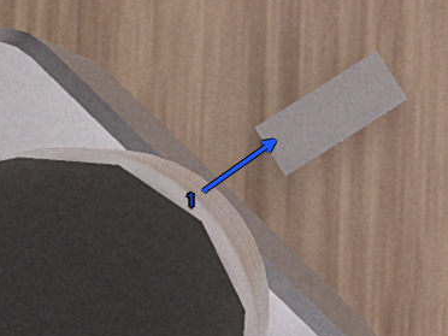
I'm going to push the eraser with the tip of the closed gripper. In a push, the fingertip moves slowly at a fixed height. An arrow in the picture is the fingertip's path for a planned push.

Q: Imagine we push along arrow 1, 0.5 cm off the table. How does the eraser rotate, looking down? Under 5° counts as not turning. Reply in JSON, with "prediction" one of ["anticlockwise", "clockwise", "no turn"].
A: {"prediction": "no turn"}
